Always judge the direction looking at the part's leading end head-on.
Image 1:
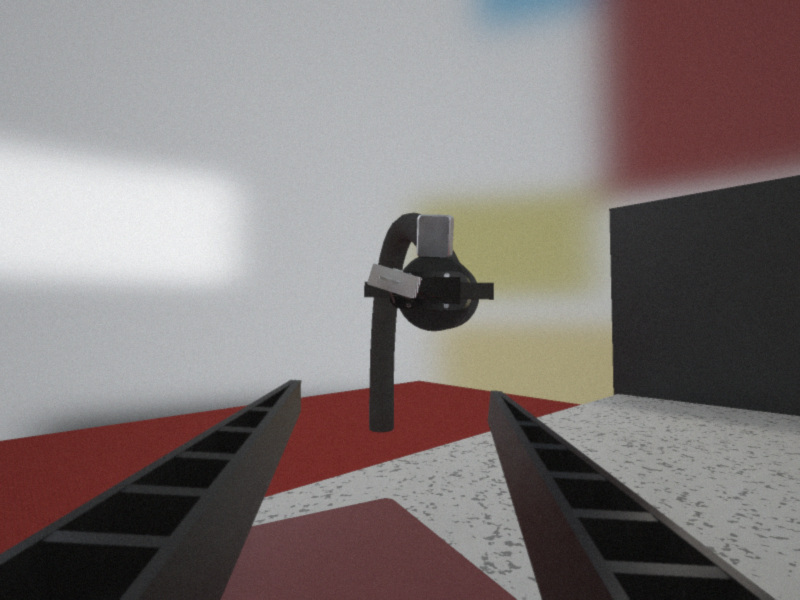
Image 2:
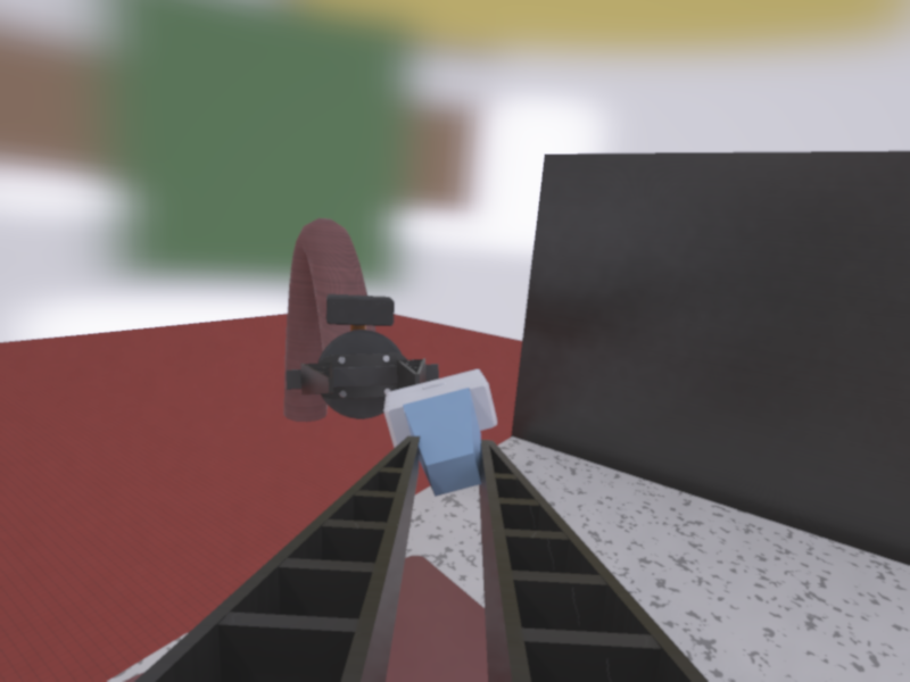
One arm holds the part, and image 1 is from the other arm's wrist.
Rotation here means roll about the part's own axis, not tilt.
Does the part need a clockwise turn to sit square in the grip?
no
